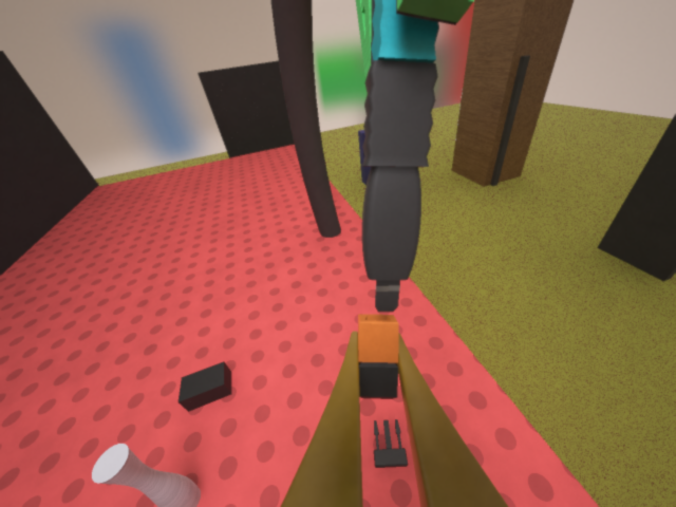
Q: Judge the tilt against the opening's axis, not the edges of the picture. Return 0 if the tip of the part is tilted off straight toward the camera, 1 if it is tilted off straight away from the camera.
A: 1
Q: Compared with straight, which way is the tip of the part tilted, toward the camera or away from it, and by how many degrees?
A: Away from the camera, 14°
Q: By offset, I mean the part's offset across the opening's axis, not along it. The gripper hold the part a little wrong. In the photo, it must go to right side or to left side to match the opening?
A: Left side
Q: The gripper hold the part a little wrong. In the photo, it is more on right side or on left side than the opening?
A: Right side
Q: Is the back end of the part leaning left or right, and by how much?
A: Right, 2°
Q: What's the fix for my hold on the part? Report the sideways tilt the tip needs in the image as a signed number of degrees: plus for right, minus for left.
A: 2°
